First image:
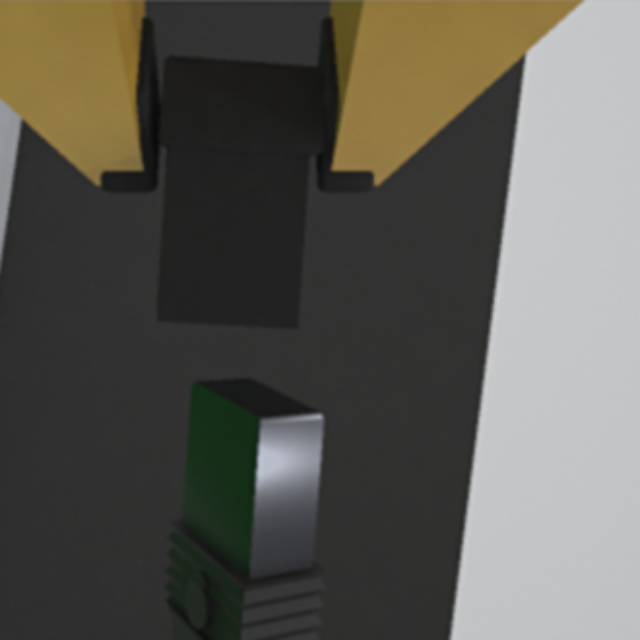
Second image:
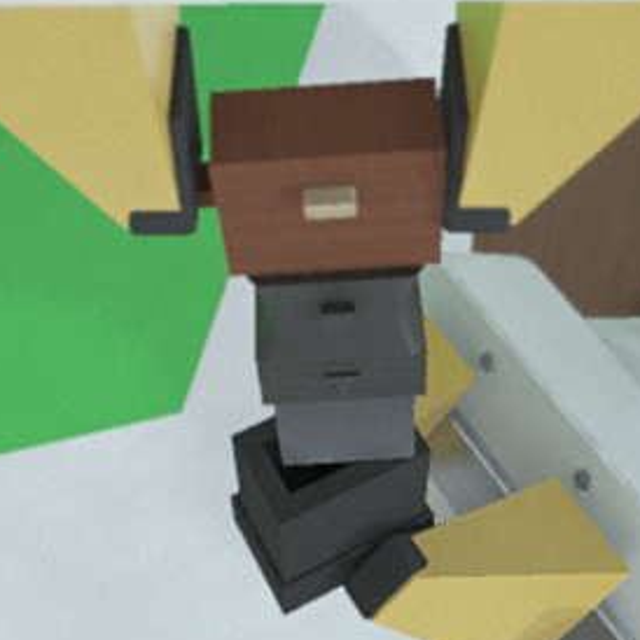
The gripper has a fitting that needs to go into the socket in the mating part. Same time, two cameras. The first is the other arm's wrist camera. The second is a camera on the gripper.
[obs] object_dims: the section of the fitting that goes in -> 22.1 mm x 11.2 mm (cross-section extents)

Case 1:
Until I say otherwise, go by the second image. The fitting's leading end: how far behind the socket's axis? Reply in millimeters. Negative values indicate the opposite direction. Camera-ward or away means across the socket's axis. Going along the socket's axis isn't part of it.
-5

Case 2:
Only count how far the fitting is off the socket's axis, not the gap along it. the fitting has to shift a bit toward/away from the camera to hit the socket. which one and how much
away, 5 mm

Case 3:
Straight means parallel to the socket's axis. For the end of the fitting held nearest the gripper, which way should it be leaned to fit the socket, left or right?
right

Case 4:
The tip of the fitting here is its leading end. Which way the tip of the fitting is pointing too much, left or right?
It points too much to the right.

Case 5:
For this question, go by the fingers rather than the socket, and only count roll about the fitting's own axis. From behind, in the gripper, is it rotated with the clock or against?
against

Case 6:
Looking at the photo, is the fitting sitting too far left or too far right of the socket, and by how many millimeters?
Too far right, 3 mm

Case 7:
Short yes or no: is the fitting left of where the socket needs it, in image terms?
No

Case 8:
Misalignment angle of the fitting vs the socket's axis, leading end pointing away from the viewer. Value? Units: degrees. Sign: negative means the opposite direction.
1

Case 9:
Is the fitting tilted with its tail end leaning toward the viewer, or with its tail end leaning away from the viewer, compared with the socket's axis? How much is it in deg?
1° toward

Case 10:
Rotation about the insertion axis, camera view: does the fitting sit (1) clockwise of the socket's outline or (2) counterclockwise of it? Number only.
1

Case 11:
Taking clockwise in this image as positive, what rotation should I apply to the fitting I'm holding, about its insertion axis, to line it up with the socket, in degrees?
-26°
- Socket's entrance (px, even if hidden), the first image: (221, 308)
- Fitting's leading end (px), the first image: (255, 396)
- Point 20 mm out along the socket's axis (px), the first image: (212, 435)
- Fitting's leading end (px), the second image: (346, 432)
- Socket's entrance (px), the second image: (330, 442)
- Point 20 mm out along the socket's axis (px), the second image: (329, 385)
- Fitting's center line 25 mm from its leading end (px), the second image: (341, 355)
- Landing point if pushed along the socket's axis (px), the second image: (346, 469)
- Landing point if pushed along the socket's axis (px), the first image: (260, 311)

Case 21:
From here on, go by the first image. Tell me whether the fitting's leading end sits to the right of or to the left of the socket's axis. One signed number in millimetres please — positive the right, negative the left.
6

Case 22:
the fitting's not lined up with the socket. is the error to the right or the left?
to the right
